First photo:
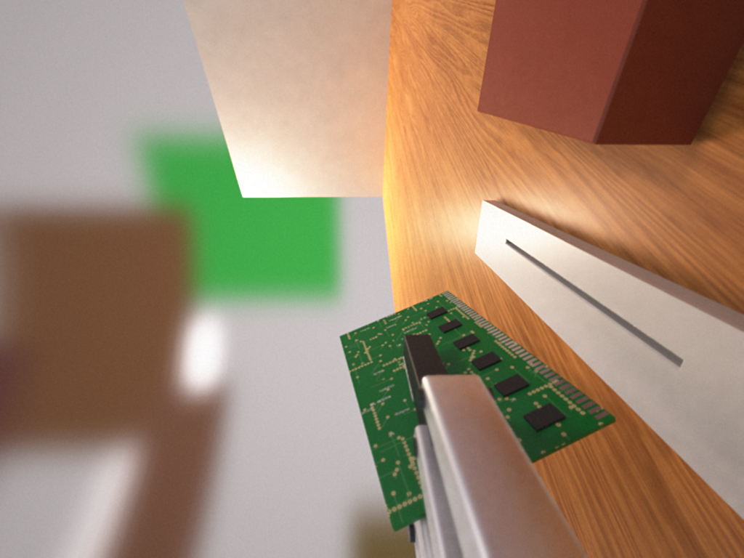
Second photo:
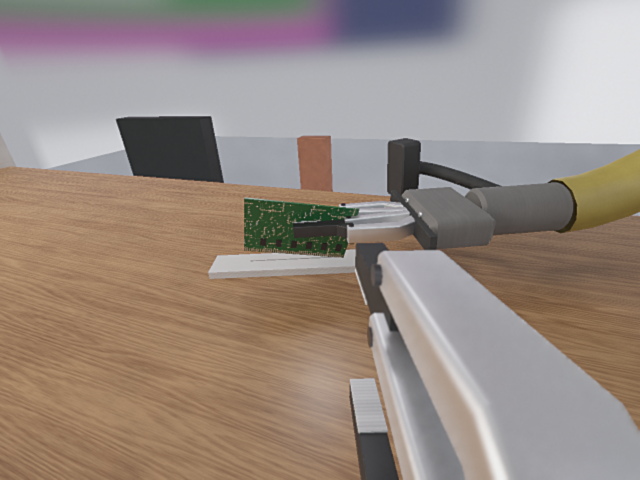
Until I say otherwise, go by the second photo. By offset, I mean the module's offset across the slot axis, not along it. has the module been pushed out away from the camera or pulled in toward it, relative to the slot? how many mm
pulled in toward the camera, 22.4 mm
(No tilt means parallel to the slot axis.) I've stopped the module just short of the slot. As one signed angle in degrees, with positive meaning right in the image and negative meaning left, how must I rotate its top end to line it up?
-10.3°
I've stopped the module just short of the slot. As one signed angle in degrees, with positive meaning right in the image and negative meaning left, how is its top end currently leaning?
10.3°
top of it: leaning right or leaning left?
right
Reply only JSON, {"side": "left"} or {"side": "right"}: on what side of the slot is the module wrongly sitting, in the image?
{"side": "left"}
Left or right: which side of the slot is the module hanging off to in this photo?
left
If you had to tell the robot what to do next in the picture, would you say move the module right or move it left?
I'd say move it right.
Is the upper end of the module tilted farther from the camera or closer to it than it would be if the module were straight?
closer
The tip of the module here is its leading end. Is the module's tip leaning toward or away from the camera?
It's leaning away from the camera.
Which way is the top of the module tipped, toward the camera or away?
toward
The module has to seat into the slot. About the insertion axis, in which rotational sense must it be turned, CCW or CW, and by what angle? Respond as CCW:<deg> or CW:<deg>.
CW:4.0
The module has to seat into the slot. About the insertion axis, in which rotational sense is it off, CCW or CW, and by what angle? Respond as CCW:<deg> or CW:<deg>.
CCW:4.0
